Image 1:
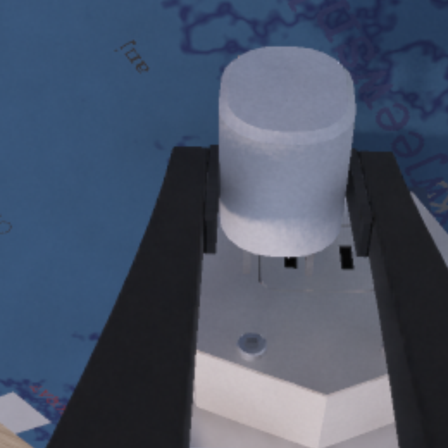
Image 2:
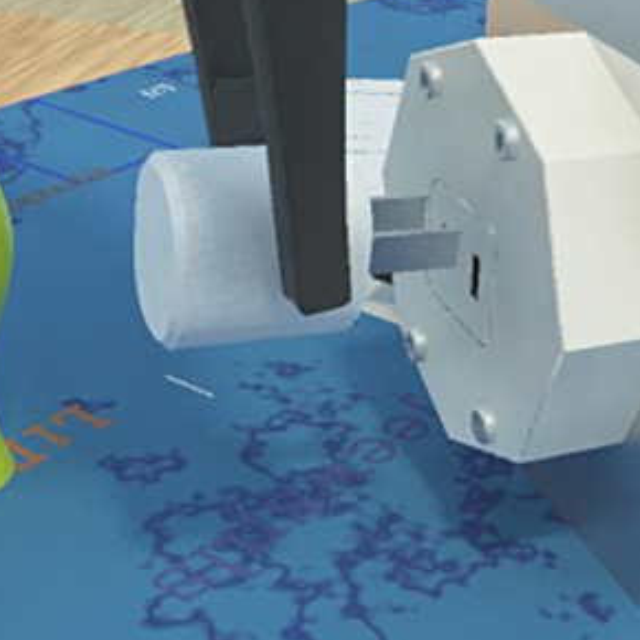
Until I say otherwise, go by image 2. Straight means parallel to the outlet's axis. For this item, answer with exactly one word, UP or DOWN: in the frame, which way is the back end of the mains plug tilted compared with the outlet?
UP

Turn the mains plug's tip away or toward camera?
toward

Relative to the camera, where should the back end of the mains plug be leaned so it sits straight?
Away from the camera

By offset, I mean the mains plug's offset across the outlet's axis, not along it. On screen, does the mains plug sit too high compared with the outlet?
Yes

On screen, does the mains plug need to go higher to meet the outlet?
No

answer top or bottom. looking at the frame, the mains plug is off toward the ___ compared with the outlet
top

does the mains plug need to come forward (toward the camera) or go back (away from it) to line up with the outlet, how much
back, 13.9 mm

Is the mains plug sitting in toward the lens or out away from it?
in
